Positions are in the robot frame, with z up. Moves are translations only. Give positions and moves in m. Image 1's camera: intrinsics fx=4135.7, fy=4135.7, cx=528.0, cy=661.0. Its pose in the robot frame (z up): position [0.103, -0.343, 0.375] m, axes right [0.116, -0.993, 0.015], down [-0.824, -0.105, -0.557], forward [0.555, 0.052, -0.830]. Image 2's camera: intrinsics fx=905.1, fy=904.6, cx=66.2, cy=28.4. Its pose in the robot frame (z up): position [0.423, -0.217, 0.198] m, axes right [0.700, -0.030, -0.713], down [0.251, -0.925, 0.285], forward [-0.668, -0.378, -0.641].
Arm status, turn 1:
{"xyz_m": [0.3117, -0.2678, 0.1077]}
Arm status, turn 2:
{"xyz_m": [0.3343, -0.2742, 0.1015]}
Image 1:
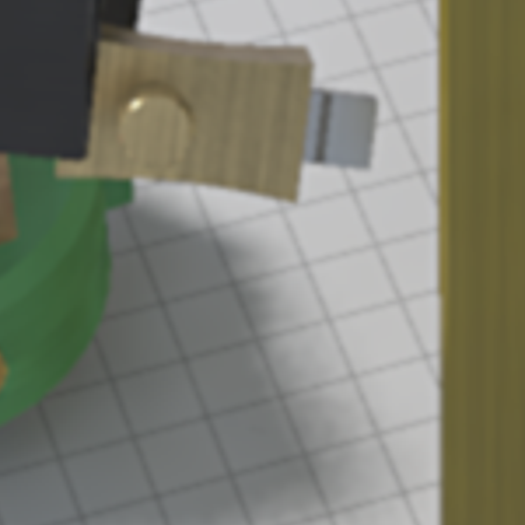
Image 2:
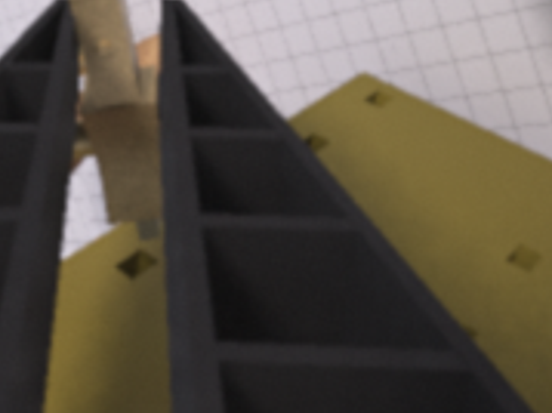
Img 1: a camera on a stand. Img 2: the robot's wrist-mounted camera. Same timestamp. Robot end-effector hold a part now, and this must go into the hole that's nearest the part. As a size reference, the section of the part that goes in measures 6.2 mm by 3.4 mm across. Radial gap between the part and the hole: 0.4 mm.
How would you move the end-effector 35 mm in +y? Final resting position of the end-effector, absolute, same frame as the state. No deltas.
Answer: [0.3343, -0.2392, 0.1015]
